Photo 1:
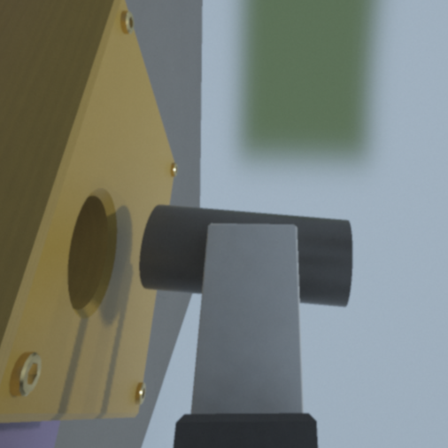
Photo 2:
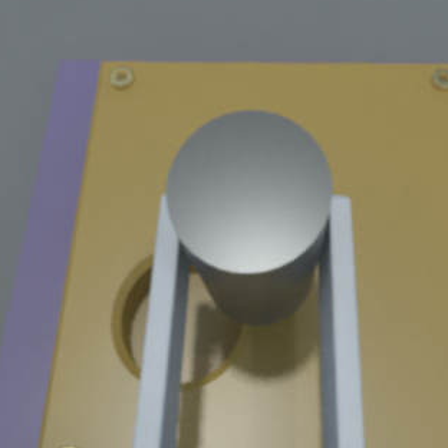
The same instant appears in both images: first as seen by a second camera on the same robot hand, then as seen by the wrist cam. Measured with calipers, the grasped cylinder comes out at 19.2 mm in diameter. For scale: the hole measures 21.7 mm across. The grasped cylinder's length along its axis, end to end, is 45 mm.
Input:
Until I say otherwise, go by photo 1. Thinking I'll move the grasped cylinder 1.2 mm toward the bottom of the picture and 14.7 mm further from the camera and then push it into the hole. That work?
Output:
Not yet. That move goes the wrong way. Tilt the grasped cylinder's rear end 4° toward the top of the picture and 4° further from the camera, pivoting on its tip. Move the grasped cylinder 1.2 mm toward the bottom of the picture and 14.7 mm nearer to the camera. Then push it straight in.
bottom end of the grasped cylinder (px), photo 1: [154, 245]
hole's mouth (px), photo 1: [96, 250]
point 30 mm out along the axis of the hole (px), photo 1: [246, 252]
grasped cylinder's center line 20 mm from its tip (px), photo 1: [238, 252]
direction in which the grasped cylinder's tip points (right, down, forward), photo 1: [-1.00, -0.07, 0.04]
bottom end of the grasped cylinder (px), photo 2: [259, 266]
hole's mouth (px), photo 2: [182, 313]
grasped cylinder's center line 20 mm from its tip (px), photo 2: [256, 238]
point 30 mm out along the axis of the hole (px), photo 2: [165, 262]
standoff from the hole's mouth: 8.0 mm
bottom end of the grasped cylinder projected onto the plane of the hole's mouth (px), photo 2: [259, 279]
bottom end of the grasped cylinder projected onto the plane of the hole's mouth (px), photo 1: [119, 245]
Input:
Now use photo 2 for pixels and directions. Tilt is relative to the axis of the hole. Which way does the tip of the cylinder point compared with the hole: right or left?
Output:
Right
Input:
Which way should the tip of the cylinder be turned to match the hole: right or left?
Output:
Left
